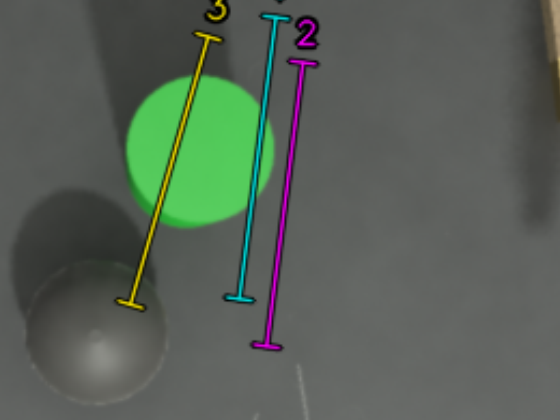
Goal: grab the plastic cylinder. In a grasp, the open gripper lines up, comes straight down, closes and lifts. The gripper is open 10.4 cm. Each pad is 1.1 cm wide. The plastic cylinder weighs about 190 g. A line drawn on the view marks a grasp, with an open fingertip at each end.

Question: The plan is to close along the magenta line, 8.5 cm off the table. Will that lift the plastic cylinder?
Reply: No
